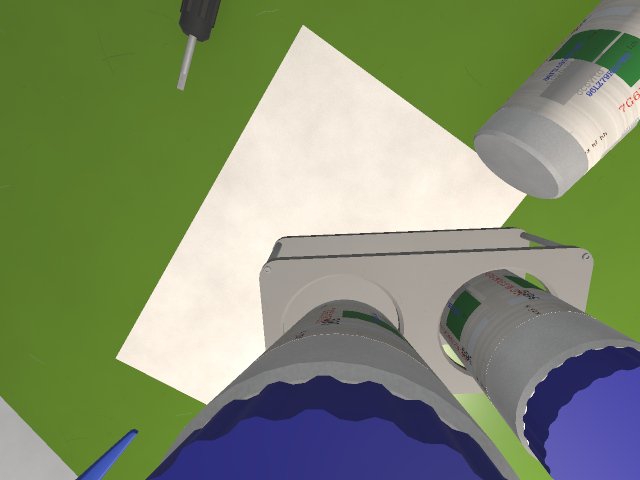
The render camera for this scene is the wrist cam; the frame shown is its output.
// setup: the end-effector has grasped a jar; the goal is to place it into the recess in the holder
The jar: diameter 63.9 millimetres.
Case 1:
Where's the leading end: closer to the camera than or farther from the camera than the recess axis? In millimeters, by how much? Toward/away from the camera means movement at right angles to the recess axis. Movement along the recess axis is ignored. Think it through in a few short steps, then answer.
Leading end at [345, 358], recess at [342, 332]
Gap along the axis ≈ 24.0 mm
Pushed straight in, it lands at [341, 335]
Its miss has a component of 2.4 px farther from the camera
Scale that way ≈ 1.45 px/mm
Offset = 2.4 / 1.45 = 1.7 mm
Answer: 1.7 mm farther
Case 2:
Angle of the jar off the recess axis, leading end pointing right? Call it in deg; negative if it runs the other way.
3
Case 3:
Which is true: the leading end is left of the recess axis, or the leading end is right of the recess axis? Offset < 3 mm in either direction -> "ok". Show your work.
Leading end at [345, 358], recess at [342, 332]
Gap along the axis ≈ 24.0 mm
Pushed straight in, it lands at [341, 335]
Its miss has a component of 0.6 px left
Scale that way ≈ 1.62 px/mm
Offset = 0.6 / 1.62 = 0.4 mm
Answer: ok
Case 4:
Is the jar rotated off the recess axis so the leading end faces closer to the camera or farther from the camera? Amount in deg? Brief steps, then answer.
Leading end at [345, 358]
50 mm back along its center line: [343, 394]
If it were straight, that would be at [357, 437]
The difference has a component of 38.2 px closer to the camera
At about 2.17 px/mm, that's 38.2 / 2.17 = 17.6 mm
Its tail end leans asin(17.6 / 50) = 21° that way, so its leading end points farther from the camera
Answer: 21° farther
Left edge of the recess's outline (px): [283, 341]
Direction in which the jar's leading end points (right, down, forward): [0.10, 0.11, 0.99]
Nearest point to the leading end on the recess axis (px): [345, 355]
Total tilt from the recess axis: 21°
